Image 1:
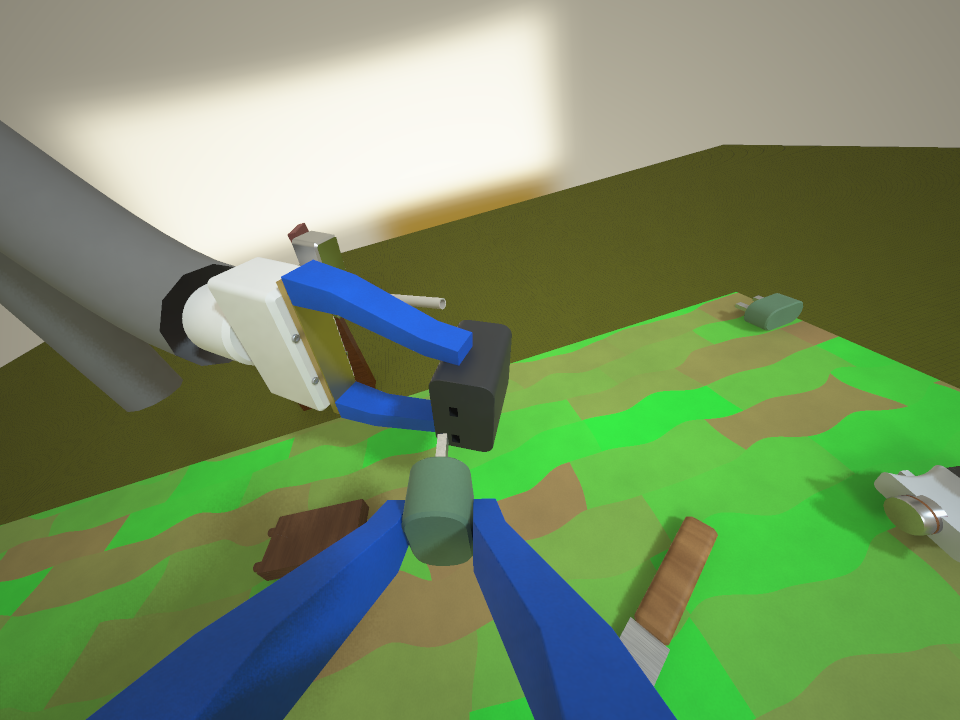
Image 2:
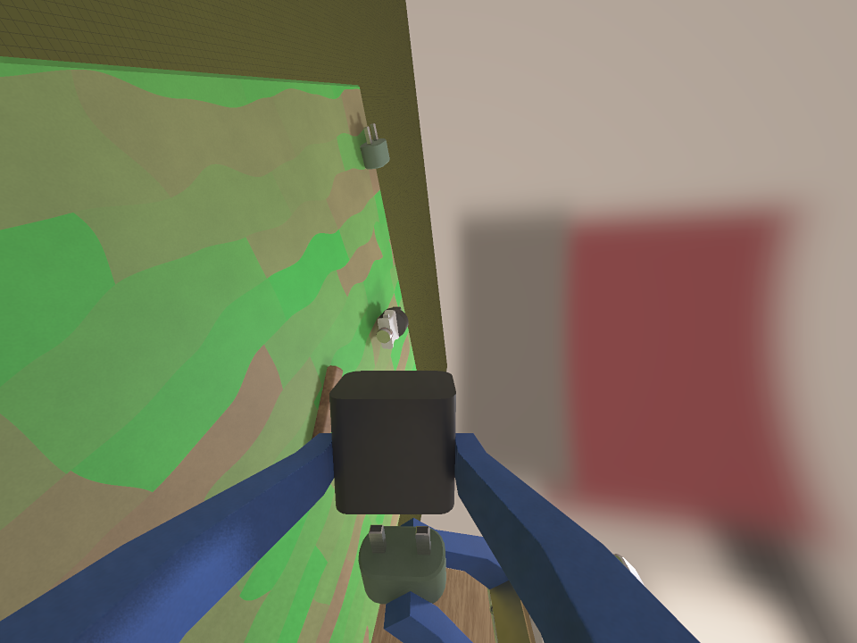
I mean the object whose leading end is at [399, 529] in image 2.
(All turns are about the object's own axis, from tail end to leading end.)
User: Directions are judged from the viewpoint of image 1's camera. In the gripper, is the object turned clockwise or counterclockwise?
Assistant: Counterclockwise
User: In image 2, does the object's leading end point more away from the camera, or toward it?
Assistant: Toward
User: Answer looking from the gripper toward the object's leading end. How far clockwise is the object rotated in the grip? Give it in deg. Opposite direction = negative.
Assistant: -4
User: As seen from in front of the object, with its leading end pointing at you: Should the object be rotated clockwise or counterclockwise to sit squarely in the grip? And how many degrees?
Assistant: Counterclockwise, 4°
